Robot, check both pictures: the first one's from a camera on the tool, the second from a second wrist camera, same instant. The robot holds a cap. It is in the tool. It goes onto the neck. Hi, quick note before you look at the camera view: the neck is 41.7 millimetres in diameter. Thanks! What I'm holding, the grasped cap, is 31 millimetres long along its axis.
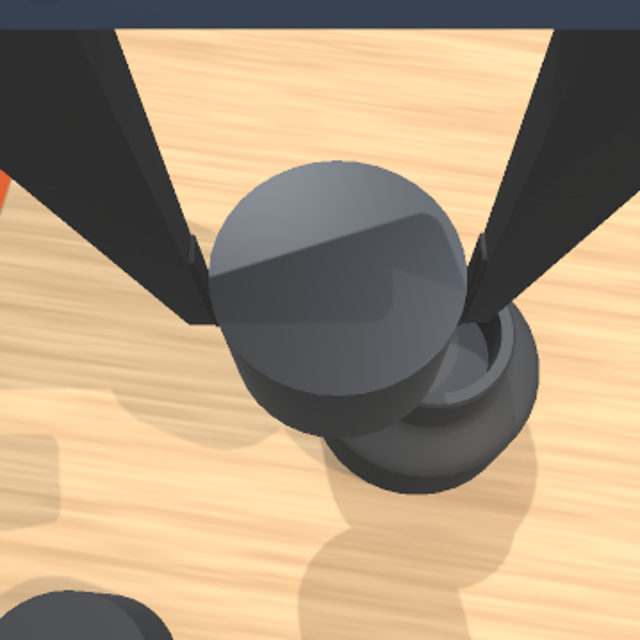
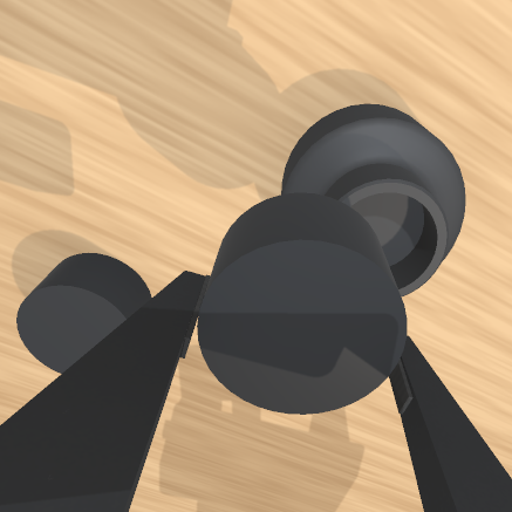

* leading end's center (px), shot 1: [339, 336]
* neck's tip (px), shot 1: [435, 329]
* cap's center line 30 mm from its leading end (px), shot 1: [338, 274]
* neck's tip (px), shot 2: [383, 246]
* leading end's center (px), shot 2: [300, 276]
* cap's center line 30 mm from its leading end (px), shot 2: [302, 335]
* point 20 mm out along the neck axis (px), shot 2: [394, 274]
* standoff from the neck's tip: 1.91 cm
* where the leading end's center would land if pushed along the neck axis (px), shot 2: [299, 249]
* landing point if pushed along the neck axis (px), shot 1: [339, 365]
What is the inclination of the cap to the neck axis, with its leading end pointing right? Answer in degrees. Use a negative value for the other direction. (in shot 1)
0
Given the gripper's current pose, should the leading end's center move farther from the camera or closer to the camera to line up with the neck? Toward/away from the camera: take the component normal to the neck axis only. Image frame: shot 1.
farther
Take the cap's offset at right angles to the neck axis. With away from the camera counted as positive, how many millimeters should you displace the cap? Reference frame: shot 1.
13.8 mm
